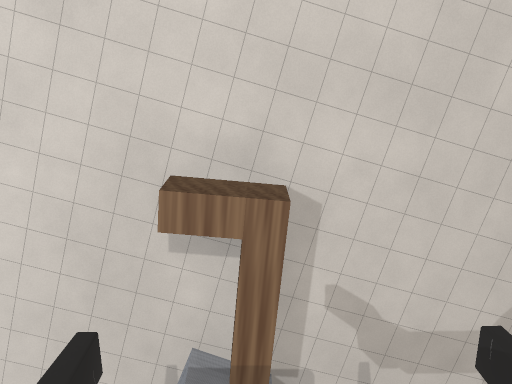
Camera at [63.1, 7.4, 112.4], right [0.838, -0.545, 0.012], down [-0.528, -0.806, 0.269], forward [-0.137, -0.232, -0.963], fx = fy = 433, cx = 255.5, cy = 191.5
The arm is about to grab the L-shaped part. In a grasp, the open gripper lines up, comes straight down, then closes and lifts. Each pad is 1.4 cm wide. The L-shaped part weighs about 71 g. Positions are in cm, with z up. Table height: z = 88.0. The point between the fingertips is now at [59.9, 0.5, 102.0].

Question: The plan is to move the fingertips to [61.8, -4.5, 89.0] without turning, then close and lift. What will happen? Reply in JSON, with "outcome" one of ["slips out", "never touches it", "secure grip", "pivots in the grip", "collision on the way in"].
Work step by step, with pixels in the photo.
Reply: Open fingertips: [254, 260] and [432, 257]
Their height above the table: 1.0 cm
Way in: a finger hits the L-shaped part at [253, 289].
Answer: {"outcome": "collision on the way in"}

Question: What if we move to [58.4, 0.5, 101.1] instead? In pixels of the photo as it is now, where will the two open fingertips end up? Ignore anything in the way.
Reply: [69, 360] and [418, 354]
